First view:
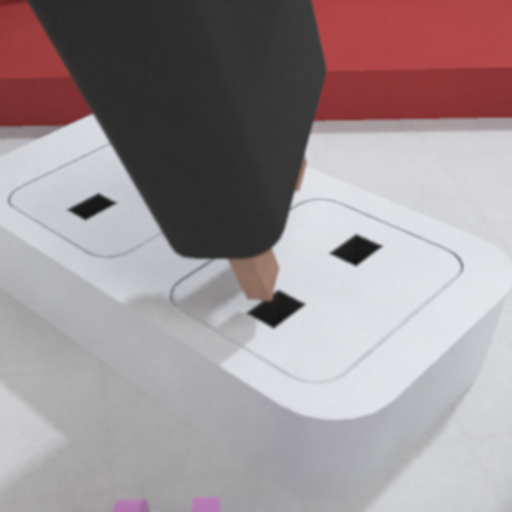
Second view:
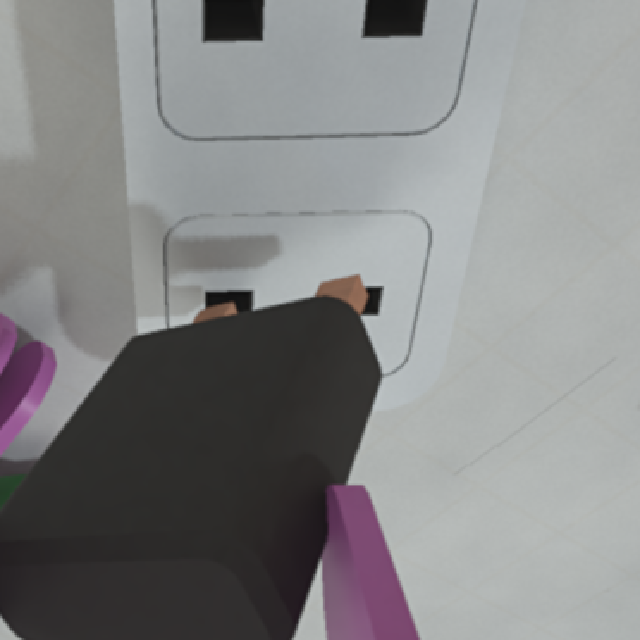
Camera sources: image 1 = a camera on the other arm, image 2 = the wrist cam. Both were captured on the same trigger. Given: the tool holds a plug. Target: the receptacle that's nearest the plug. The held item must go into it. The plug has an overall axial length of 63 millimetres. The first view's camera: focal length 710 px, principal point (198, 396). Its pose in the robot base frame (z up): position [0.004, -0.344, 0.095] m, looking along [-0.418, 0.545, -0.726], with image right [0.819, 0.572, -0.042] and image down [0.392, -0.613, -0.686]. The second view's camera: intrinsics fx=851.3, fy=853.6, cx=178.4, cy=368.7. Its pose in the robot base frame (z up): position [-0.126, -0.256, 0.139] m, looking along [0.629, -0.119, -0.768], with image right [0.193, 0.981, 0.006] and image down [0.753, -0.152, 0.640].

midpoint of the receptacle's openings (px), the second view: (292, 303)
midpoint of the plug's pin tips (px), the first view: (279, 230)
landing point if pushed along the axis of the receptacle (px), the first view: (277, 271)
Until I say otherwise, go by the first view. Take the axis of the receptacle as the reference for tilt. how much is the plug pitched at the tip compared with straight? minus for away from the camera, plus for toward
-17°
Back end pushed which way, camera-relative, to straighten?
Away from the camera.
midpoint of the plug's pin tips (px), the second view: (280, 301)
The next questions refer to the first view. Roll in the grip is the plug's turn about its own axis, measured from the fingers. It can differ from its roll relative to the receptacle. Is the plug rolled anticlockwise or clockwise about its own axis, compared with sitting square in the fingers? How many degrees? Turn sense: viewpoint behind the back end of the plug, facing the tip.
anticlockwise, 24°
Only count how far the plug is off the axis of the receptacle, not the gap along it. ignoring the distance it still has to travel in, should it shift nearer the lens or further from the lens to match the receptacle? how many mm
nearer the lens, 1.2 mm
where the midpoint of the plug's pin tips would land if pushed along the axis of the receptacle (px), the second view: (275, 272)
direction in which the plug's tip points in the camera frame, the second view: [0.37, -0.57, 0.73]
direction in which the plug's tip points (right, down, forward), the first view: [0.33, 0.45, 0.83]
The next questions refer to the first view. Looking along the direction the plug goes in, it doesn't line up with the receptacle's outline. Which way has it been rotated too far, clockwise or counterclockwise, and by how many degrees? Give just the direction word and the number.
counterclockwise 26
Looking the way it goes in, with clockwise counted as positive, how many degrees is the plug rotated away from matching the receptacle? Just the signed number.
-26
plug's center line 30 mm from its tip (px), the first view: (224, 83)
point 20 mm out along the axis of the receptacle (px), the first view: (328, 171)
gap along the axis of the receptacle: 8.4 mm
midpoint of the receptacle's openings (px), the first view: (317, 278)
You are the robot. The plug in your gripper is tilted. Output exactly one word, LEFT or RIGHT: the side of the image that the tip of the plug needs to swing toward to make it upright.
LEFT
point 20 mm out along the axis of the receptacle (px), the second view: (307, 378)
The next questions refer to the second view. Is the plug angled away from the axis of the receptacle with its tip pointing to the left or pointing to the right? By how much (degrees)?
right, 21°
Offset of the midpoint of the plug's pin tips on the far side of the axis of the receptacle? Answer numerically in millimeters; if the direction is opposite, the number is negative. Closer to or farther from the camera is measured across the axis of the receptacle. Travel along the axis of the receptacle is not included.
-6.9
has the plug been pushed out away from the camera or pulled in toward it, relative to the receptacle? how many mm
pulled in toward the camera, 6.9 mm
